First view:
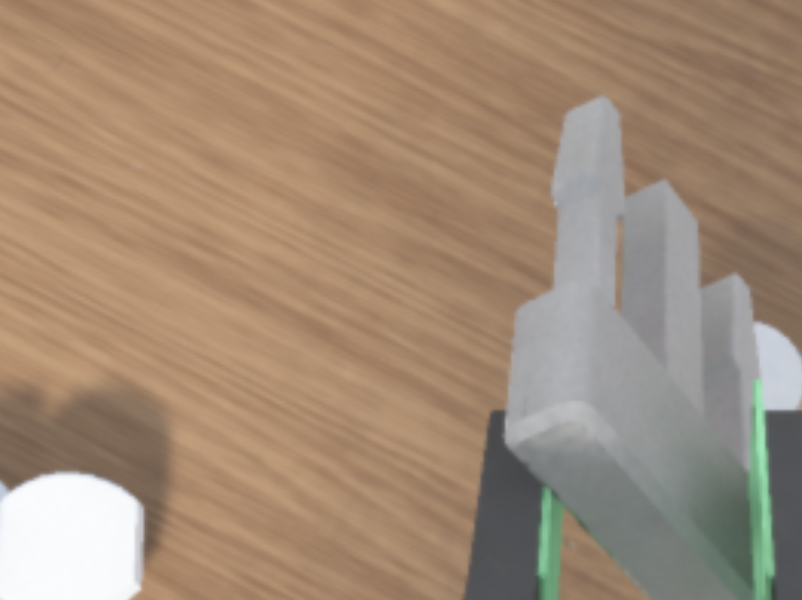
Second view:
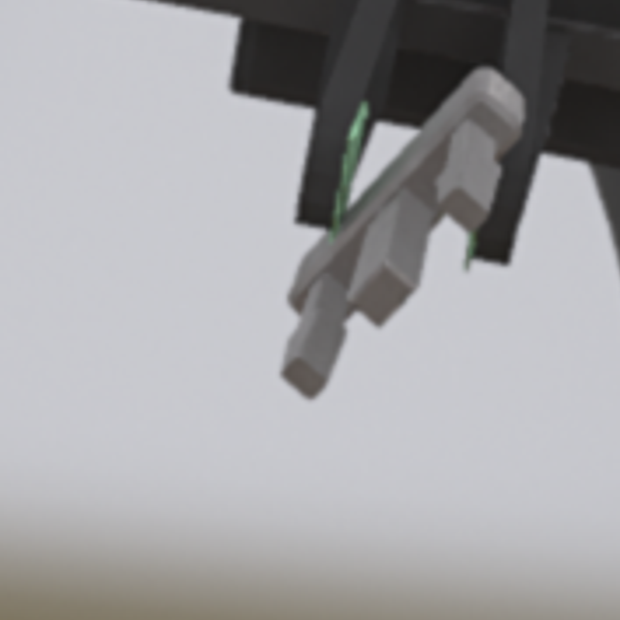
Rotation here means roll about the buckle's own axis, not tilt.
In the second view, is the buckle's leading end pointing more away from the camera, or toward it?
toward
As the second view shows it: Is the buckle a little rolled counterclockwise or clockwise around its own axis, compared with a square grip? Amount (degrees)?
clockwise, 31 degrees
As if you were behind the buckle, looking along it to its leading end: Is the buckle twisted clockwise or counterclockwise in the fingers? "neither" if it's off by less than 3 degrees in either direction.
counterclockwise
